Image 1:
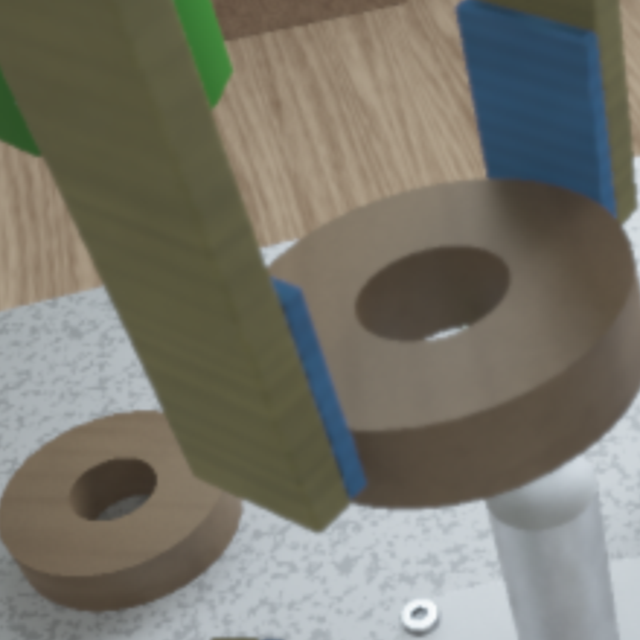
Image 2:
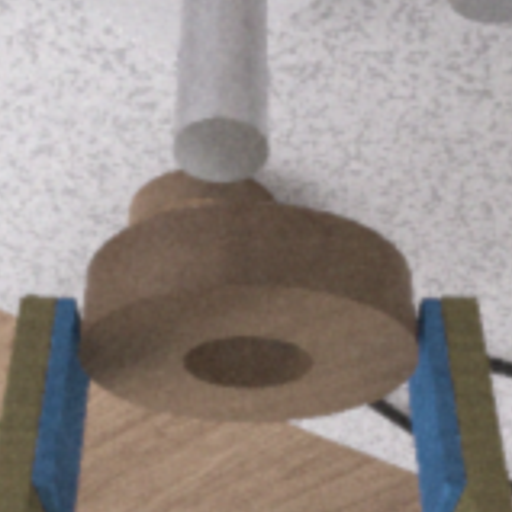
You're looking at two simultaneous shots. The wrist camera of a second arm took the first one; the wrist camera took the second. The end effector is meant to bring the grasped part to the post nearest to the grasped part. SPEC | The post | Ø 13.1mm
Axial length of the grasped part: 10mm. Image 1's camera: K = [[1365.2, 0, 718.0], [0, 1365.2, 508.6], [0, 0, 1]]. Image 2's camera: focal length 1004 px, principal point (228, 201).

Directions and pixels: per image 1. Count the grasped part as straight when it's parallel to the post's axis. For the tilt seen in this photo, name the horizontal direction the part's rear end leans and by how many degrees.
Left, 4.4°

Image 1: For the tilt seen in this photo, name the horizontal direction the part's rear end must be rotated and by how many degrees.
Right, 4.4°

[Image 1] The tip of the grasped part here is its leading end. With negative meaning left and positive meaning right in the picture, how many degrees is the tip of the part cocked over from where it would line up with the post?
4.4°

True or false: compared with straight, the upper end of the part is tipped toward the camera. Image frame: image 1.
False

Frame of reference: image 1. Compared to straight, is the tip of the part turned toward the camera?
Yes

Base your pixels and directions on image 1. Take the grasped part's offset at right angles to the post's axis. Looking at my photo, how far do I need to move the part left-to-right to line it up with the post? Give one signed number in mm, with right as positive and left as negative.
+5.9 mm

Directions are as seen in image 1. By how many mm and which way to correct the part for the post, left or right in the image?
5.9 mm right

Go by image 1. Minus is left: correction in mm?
5.9 mm
